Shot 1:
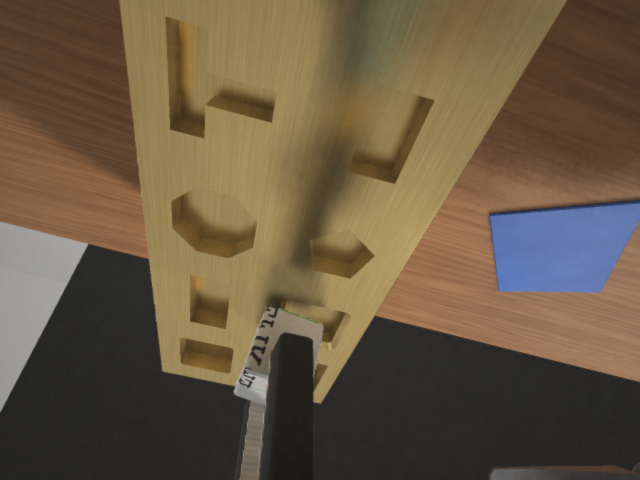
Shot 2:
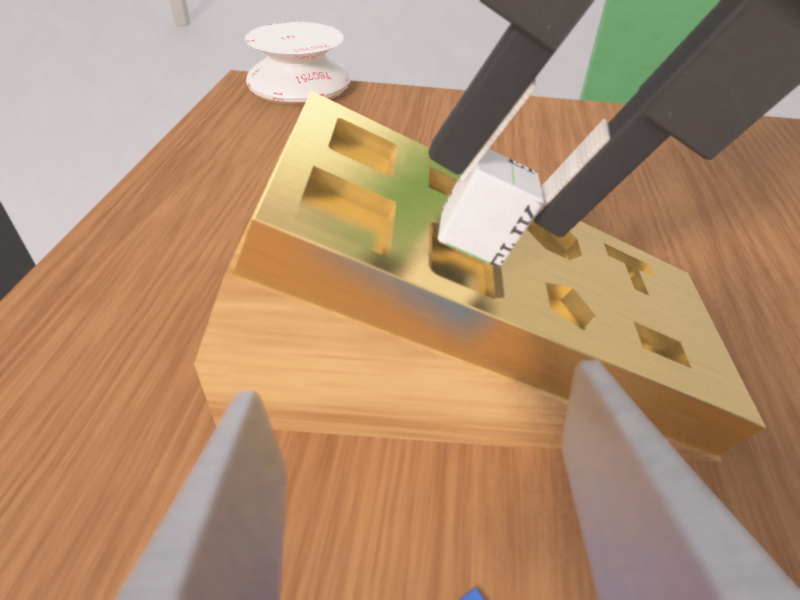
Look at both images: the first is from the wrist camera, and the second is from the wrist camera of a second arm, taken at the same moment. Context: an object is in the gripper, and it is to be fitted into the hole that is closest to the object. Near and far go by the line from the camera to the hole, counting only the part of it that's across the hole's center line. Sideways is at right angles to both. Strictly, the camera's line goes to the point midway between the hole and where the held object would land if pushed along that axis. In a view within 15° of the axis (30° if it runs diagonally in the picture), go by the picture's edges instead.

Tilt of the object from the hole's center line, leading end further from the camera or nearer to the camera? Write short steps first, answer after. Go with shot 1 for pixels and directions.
Leading end at (288, 327)
10 mm back along its center line: (281, 351)
If it were straight, that would be at (284, 351)
The difference has a component of 0.6 px further from the camera
At about 1.49 px/mm, that's 0.6 / 1.49 = 0.4 mm
Its tail end leans asin(0.4 / 10) = 2° that way, so its leading end points nearer to the camera
=> nearer
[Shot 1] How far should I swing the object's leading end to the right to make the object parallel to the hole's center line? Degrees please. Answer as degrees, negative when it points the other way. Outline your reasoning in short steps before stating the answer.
Leading end at (288, 327)
10 mm back along its center line: (281, 351)
If it were straight, that would be at (284, 351)
The difference has a component of 2.7 px to the left
At about 2.79 px/mm, that's 2.7 / 2.79 = 1.0 mm
Its tail end leans asin(1.0 / 10) = 6° that way, so its leading end points to the right
=> -6
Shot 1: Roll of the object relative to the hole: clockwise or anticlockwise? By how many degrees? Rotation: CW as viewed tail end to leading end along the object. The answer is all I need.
clockwise, 6 deg
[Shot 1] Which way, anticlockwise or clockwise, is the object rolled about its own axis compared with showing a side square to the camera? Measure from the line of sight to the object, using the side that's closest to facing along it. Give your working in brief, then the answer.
Across its leading end, its midline runs from (263, 318) to (313, 336)
Square to the camera, that would run from (263, 320) to (314, 334)
So it's rolled about 8° clockwise
=> clockwise
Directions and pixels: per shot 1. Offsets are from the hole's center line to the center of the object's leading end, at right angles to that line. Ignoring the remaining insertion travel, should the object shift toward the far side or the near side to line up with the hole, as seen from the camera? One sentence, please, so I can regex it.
It should shift toward the far side.
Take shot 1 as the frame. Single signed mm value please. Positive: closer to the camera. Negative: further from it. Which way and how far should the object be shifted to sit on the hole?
-1.1
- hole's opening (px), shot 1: (310, 326)
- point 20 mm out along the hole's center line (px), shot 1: (304, 375)
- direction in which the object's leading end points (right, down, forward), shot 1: [0.19, -0.66, 0.73]
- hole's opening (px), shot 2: (466, 260)
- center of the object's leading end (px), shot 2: (469, 238)
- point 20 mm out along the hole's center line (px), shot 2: (501, 212)
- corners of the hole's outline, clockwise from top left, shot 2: (435, 225), (494, 251), (499, 297), (434, 269)
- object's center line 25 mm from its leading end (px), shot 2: (508, 172)
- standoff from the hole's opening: 2.5 mm
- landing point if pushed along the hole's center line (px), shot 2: (465, 244)
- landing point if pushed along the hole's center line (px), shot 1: (289, 322)
